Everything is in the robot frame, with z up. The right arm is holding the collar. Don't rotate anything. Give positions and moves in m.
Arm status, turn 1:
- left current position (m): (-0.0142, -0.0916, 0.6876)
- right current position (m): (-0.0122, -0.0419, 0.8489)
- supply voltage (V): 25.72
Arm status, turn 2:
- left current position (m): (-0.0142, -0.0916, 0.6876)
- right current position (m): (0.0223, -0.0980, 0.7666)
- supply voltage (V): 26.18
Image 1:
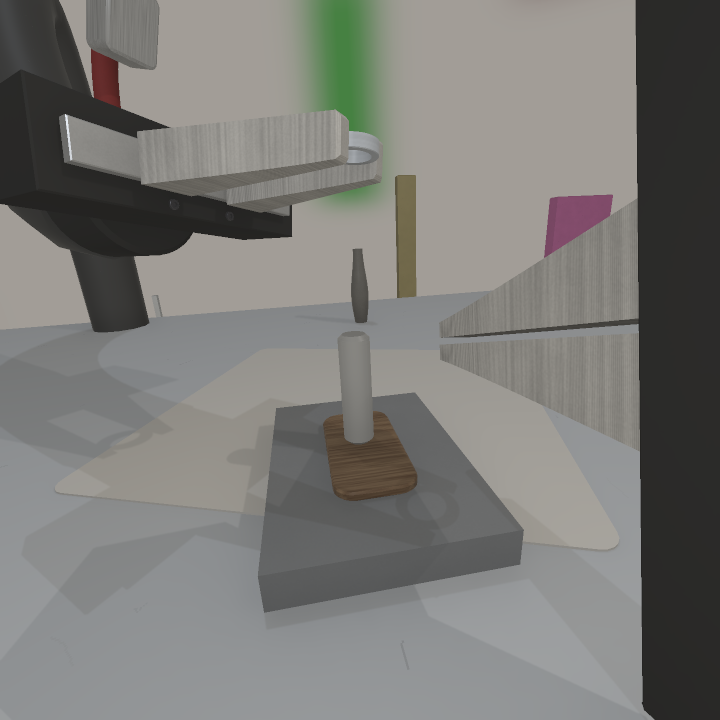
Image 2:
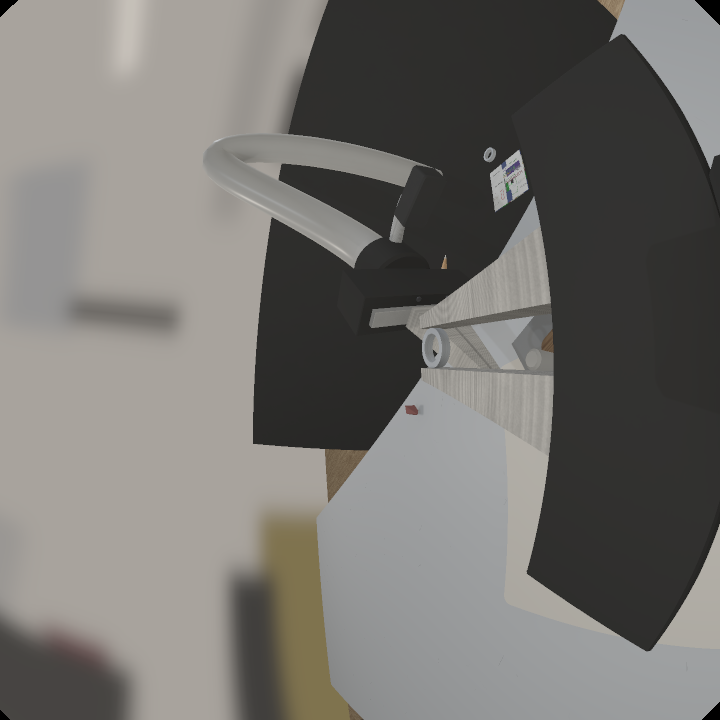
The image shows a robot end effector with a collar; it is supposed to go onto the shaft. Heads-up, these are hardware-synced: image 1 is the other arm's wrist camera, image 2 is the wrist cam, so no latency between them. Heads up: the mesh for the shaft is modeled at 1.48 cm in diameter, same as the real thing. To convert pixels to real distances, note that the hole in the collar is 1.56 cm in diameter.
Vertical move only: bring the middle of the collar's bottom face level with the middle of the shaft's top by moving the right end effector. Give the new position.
(0.0223, -0.0980, 0.6941)

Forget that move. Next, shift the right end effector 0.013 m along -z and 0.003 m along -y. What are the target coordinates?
(0.0223, -0.1010, 0.7536)

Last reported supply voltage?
26.18 V
